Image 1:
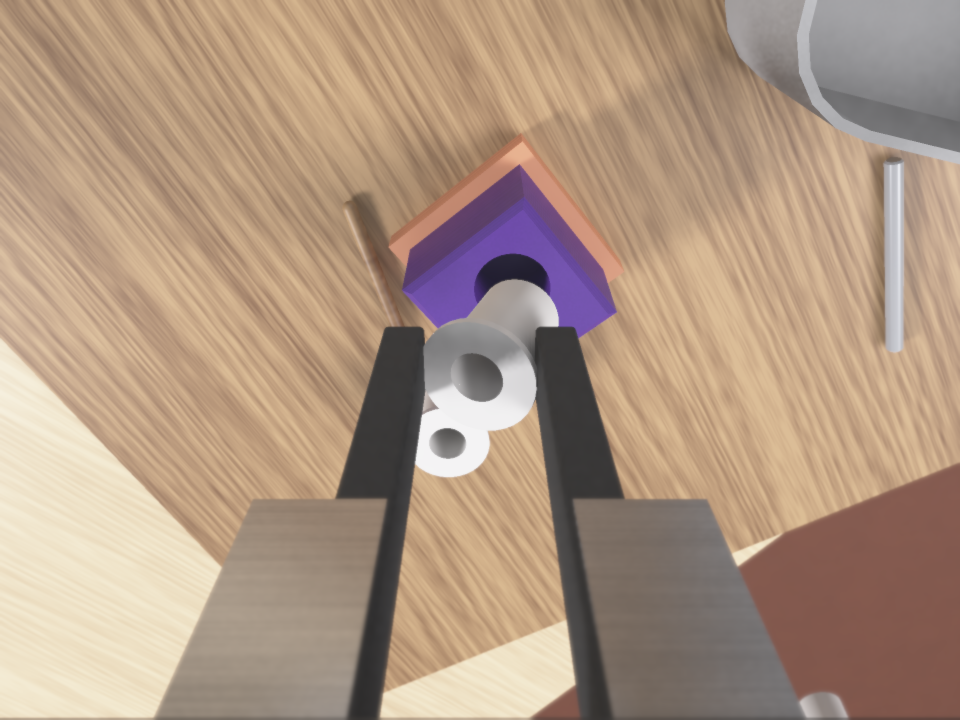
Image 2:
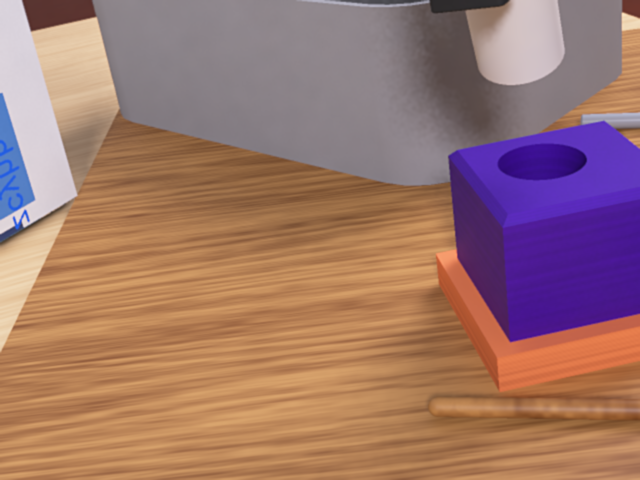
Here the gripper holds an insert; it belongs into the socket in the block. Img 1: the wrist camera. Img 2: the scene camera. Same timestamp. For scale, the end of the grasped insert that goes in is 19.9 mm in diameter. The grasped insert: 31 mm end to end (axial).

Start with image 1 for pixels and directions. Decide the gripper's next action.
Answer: Swing the insert's back end 20 deg to the right, pivoting on its tip. Move the insert 1.3 mm to the left and 4.2 mm further from the camera. Then guide it straight in.
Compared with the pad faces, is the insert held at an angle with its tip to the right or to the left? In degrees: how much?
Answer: right, 20 deg
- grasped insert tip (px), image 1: (519, 316)
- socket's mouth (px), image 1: (512, 289)
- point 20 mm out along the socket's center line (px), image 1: (514, 322)
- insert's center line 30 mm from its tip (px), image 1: (478, 376)
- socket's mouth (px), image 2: (541, 161)
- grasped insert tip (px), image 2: (520, 56)
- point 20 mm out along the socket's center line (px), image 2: (538, 82)
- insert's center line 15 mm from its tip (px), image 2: (510, 3)
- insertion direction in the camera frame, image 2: [0.14, 0.88, 0.46]
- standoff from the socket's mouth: 25.7 mm
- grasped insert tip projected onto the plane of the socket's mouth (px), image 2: (525, 158)
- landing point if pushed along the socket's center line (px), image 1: (515, 274)
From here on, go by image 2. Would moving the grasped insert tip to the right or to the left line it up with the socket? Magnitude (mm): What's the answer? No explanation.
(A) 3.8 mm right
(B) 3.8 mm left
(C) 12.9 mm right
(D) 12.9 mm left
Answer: A
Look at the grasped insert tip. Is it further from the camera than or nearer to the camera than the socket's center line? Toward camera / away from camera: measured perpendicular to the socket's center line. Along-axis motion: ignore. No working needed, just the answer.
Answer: further
